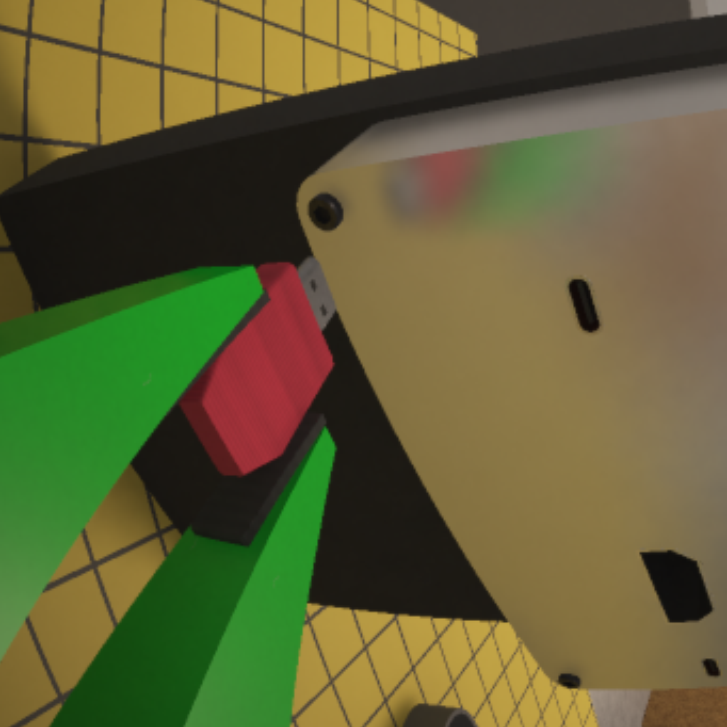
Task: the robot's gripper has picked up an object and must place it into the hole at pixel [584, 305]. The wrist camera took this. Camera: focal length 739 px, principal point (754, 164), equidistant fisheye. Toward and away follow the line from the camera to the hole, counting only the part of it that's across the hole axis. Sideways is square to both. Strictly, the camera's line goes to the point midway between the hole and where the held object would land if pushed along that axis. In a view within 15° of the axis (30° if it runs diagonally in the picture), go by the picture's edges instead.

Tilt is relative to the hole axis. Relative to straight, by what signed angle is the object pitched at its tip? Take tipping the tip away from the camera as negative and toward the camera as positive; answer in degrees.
-2°

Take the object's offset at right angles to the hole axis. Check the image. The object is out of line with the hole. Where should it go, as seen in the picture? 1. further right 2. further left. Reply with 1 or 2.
1

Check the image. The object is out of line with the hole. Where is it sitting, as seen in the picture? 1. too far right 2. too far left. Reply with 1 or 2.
2

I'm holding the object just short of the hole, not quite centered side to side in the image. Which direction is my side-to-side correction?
Rightward.

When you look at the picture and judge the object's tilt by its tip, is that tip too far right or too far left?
The tip is too far left.

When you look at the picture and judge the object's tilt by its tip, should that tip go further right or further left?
The tip should go further right.

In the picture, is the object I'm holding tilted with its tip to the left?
Yes
